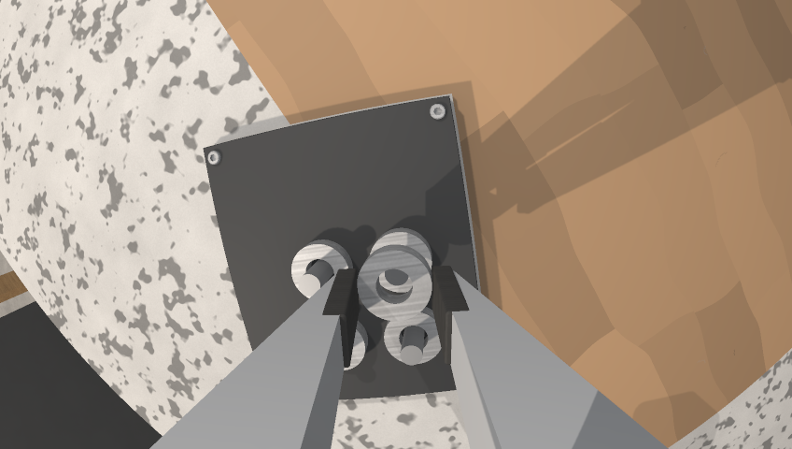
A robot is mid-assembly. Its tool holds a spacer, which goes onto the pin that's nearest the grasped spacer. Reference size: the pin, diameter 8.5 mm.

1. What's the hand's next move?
It's lined up and straight, so slide it straight on.
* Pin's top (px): x=396, y=274
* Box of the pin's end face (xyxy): [384, 262, 408, 285]
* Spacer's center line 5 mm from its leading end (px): x=395, y=283
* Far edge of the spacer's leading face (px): x=386, y=310
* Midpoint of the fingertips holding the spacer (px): x=395, y=289
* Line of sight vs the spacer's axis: 19 degrees
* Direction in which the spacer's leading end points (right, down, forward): [0.09, -0.19, 0.98]
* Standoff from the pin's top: 5.0 mm
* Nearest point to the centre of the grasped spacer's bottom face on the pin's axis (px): x=395, y=278
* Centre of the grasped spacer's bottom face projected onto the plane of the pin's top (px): x=397, y=274
